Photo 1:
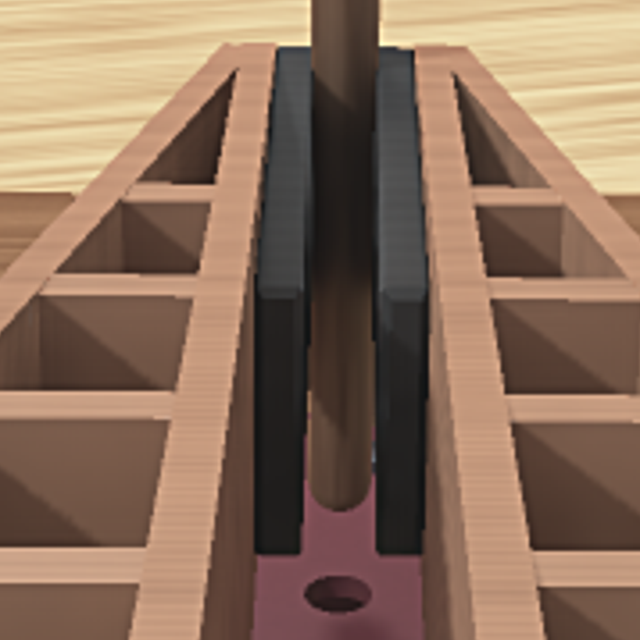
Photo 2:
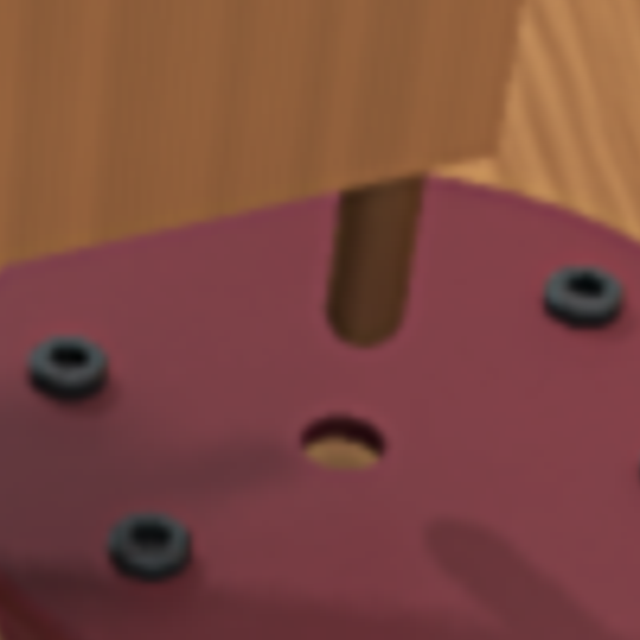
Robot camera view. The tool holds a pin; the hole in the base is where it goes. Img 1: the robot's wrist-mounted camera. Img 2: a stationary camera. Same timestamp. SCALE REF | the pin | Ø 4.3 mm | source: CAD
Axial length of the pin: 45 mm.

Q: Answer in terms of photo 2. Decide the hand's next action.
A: It's lined up and straight, so slide it straight in.
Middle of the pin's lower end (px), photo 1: (339, 507)
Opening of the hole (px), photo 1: (338, 593)
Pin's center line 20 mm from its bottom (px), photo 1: (342, 237)
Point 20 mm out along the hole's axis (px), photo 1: (341, 332)
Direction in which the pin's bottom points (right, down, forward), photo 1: [-0.02, 0.93, 0.35]
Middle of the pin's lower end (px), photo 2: (360, 339)
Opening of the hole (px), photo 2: (343, 442)
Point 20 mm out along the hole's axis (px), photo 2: (388, 124)
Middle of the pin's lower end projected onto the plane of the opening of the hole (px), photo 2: (346, 442)
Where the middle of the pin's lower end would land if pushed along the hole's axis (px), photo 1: (338, 592)
